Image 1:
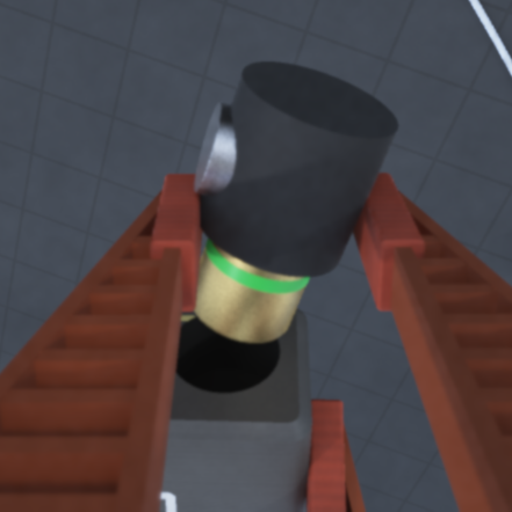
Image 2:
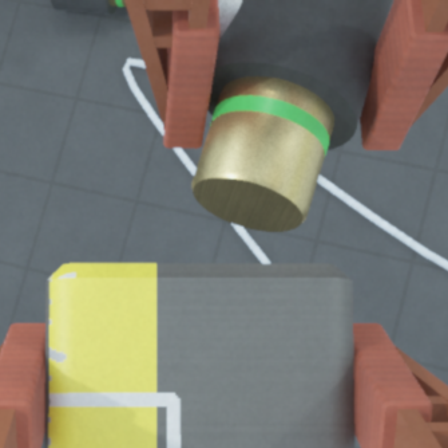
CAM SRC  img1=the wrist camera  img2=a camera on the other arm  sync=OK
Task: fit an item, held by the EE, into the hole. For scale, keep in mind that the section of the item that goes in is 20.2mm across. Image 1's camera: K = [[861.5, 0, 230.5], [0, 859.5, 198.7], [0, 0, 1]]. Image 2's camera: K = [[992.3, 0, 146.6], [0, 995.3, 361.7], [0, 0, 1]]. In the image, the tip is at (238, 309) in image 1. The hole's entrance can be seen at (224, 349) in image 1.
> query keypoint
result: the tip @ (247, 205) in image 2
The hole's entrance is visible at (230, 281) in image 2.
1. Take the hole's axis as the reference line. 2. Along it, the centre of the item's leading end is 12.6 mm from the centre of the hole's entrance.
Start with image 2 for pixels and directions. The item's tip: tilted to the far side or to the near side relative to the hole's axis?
Near side
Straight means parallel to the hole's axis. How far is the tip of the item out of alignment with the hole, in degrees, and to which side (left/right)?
16 degrees, left
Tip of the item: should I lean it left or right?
Right.
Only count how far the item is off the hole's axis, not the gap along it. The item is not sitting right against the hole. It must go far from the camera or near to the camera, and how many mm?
Far from the camera, by 1 mm.
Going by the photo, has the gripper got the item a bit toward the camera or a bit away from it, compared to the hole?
A bit toward the camera, 1 mm.
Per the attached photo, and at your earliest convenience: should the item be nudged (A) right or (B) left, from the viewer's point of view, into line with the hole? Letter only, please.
B
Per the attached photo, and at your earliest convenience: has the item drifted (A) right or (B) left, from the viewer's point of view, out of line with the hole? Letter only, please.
A
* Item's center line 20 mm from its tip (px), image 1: (271, 224)
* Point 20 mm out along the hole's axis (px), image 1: (223, 276)
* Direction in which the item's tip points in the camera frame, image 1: [-0.30, 0.84, 0.45]
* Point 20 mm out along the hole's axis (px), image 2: (229, 164)
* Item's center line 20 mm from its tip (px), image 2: (279, 102)
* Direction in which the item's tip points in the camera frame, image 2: [-0.30, 0.93, -0.22]
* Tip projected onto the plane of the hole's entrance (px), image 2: (247, 280)
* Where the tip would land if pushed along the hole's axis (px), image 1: (238, 354)
